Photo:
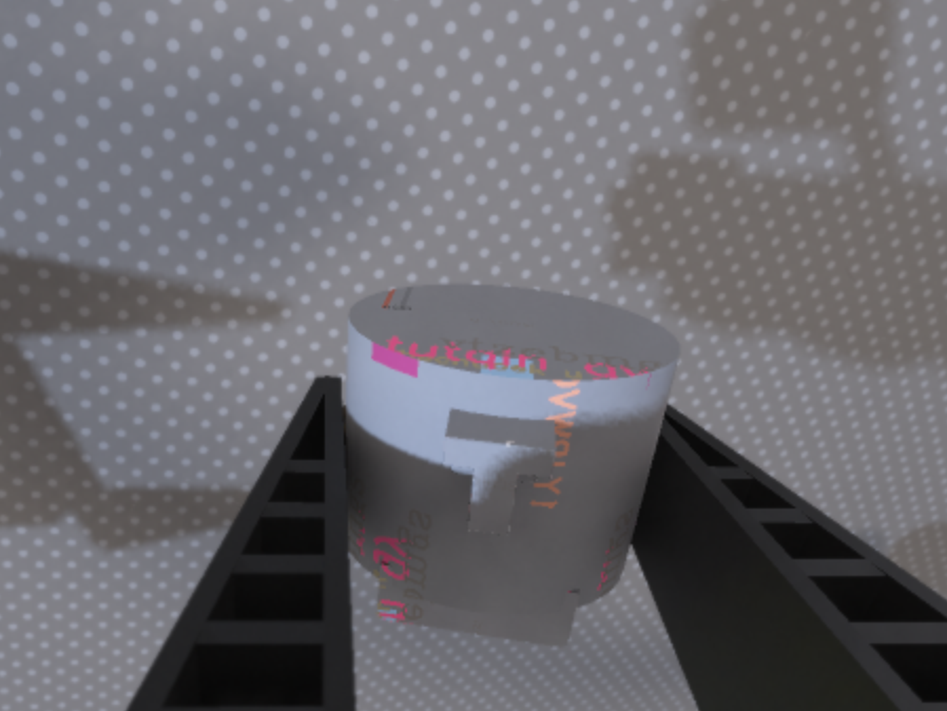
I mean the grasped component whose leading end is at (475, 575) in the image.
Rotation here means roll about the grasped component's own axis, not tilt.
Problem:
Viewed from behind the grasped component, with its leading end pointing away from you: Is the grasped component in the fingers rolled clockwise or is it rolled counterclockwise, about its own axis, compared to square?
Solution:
Clockwise
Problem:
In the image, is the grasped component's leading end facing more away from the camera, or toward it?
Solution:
Away
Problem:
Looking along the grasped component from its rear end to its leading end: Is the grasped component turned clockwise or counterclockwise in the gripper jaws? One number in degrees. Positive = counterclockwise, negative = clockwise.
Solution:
-13
